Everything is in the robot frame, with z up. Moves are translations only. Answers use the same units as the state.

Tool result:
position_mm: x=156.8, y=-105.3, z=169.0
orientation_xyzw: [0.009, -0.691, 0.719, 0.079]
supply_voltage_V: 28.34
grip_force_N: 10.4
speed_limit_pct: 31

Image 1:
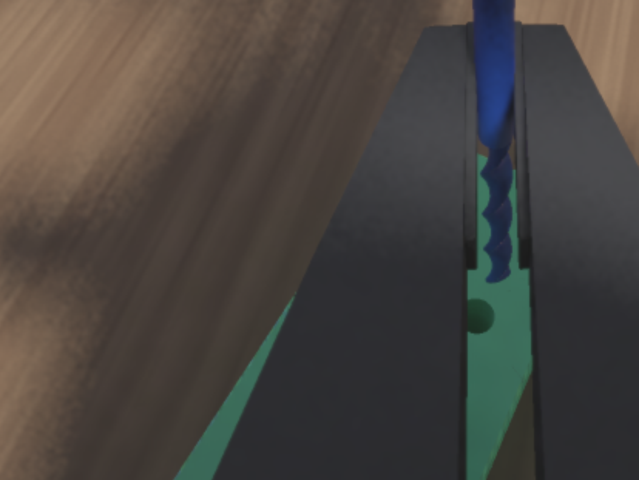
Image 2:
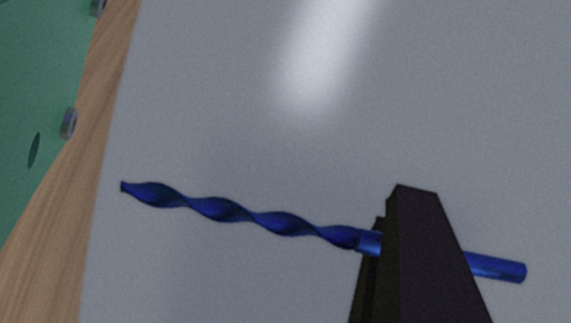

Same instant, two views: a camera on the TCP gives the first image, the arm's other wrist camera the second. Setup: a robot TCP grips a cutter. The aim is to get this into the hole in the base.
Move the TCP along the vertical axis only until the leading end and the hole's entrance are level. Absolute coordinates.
x=156.8, y=-105.3, z=157.7
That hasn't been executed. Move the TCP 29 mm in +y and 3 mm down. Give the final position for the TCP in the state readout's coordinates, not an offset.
x=156.8, y=-76.3, z=166.0
